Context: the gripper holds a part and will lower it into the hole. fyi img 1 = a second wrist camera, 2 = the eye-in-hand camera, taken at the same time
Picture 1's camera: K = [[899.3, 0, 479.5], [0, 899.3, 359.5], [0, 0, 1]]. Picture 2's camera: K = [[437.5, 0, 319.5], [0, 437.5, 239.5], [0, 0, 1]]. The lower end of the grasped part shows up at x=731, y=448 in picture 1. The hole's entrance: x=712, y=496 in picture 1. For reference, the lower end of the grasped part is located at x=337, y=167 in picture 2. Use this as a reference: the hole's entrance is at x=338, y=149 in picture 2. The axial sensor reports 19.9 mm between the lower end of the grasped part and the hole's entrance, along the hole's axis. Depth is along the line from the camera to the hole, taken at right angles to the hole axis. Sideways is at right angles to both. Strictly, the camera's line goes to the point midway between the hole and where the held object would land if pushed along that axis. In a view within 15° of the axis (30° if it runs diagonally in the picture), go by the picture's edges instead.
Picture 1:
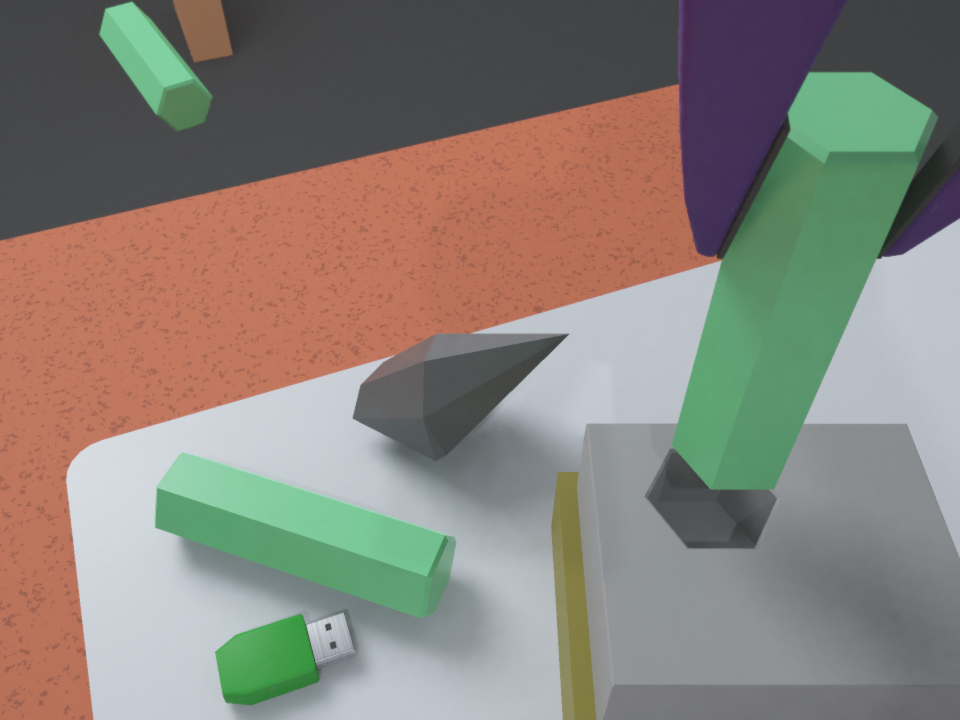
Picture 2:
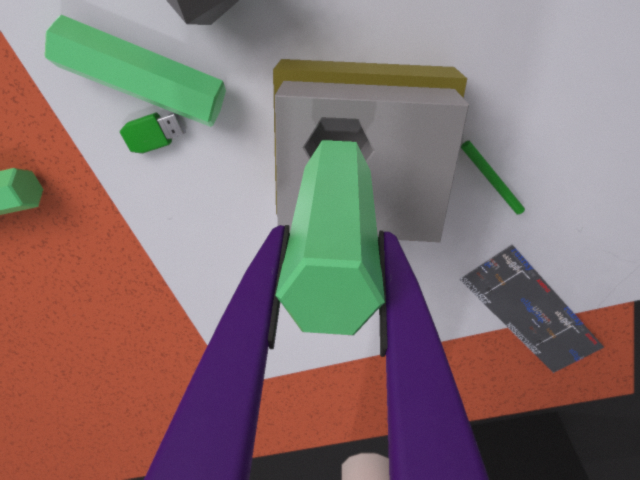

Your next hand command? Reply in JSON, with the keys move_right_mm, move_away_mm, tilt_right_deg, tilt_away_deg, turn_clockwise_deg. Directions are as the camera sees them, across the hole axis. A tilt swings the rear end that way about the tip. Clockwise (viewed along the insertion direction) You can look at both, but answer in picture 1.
{"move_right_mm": -0.2, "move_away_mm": 0.4, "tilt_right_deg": 0, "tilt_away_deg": 0, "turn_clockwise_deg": 0}
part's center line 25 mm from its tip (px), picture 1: x=757, y=373
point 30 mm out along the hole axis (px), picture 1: x=740, y=418
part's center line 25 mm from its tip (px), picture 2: x=336, y=194
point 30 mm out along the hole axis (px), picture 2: x=337, y=176
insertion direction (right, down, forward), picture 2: [0.06, -0.52, 0.85]
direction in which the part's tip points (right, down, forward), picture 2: [0.06, -0.52, 0.85]
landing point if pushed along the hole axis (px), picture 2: x=338, y=150
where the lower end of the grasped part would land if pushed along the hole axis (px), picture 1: x=713, y=498
